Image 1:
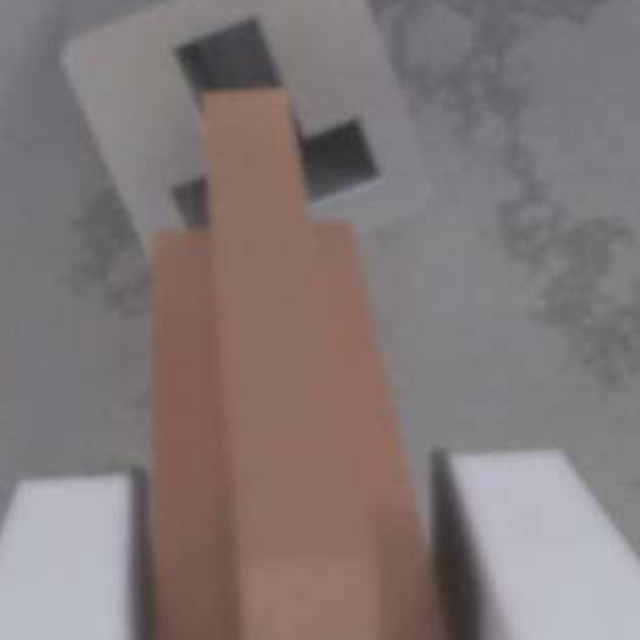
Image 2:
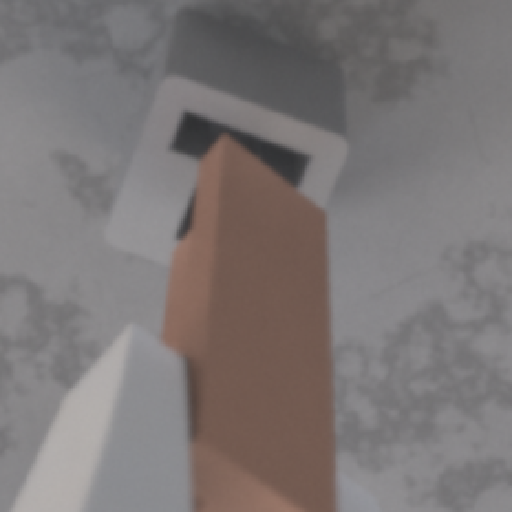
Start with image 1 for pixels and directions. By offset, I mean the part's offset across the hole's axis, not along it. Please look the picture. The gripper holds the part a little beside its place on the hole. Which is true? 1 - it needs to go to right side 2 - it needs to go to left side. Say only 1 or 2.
1

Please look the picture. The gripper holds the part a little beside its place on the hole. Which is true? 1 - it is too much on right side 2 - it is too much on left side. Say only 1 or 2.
2

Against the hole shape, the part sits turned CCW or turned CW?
CW

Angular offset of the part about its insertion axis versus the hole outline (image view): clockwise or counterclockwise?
clockwise

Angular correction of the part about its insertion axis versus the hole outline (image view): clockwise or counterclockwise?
counterclockwise

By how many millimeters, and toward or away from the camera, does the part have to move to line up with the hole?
1.7 mm toward the camera.
